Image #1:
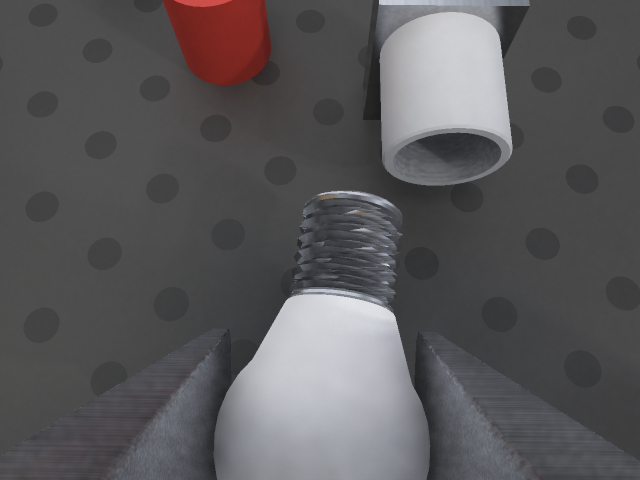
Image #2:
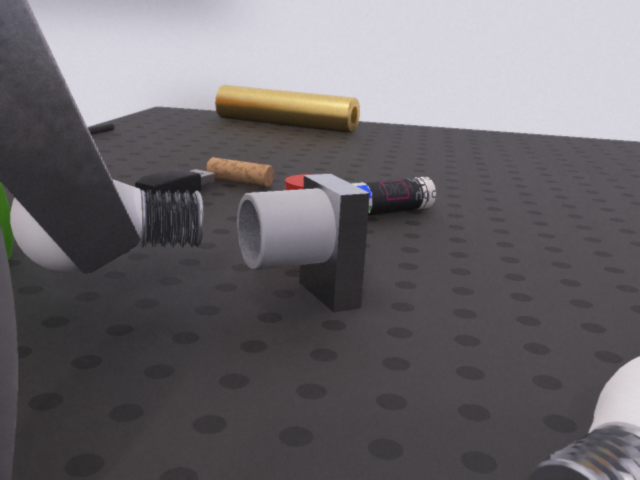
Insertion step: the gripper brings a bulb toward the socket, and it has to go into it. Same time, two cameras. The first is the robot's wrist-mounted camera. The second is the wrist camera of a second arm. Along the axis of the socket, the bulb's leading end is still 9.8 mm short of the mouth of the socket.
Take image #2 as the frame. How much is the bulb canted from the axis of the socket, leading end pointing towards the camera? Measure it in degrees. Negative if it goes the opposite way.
7

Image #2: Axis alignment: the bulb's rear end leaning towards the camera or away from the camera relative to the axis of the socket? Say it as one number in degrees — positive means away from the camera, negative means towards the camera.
7
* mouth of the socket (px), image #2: [249, 231]
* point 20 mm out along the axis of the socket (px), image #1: [453, 272]
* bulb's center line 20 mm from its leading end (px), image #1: [337, 330]
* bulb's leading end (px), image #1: [353, 211]
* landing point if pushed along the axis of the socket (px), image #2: [231, 216]

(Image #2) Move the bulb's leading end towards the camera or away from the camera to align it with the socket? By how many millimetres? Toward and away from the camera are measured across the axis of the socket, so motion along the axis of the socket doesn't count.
15.1 mm towards

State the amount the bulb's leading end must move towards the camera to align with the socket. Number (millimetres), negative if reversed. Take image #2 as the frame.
15.1

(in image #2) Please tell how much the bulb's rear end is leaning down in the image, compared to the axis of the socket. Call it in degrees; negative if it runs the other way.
-5
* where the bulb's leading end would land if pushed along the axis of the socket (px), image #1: [353, 158]
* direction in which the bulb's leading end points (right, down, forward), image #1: [0.15, -0.92, 0.36]
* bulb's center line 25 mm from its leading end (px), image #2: [110, 218]
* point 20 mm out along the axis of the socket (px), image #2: [178, 238]
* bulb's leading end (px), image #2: [199, 219]
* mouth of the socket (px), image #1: [445, 159]

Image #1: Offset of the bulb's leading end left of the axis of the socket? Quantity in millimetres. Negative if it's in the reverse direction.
15.7

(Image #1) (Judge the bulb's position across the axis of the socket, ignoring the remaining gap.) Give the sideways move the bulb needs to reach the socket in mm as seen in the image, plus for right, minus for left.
+15.7 mm

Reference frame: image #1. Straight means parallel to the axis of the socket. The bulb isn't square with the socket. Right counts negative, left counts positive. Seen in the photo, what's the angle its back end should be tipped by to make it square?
-7°
